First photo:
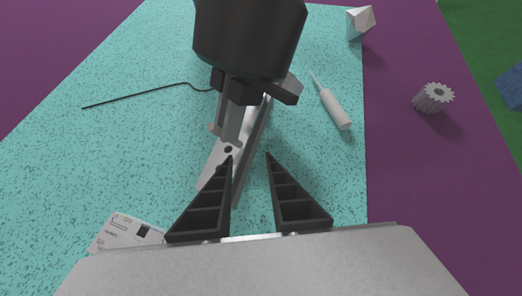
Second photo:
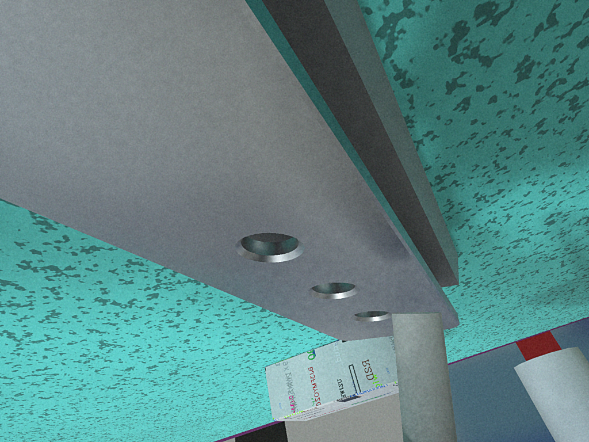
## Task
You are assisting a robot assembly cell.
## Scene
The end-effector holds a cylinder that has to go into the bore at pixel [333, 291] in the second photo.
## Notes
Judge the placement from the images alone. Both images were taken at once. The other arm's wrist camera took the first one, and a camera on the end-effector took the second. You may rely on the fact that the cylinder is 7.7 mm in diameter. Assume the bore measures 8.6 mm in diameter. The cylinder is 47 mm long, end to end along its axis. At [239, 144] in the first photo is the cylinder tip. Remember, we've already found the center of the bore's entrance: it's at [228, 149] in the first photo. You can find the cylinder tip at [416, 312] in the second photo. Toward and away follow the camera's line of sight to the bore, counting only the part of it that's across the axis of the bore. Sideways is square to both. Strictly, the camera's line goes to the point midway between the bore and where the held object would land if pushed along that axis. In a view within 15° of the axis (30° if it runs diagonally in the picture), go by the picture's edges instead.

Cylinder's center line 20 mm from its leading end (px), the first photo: [228, 138]
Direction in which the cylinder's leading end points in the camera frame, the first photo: [0.41, 0.29, 0.86]
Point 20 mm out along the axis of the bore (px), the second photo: [342, 405]
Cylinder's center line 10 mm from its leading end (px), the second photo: [423, 379]
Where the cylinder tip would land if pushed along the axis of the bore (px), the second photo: [407, 270]
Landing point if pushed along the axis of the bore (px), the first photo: [242, 148]
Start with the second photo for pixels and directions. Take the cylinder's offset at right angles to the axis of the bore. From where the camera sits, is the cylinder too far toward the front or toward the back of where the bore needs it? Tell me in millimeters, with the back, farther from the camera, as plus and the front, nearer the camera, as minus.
-7.8 mm
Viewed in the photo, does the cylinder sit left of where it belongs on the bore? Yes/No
No
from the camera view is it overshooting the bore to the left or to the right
to the right
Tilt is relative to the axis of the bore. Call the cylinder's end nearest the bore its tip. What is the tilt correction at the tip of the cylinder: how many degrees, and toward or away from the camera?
16° away from the camera
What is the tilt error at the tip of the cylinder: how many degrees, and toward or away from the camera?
16° toward the camera
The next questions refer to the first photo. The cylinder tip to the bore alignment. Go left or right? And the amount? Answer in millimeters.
Left, 12.7 mm
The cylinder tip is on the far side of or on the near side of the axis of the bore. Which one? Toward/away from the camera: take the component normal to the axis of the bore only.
Near side
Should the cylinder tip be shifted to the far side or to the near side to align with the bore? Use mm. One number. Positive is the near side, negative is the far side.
-9.5
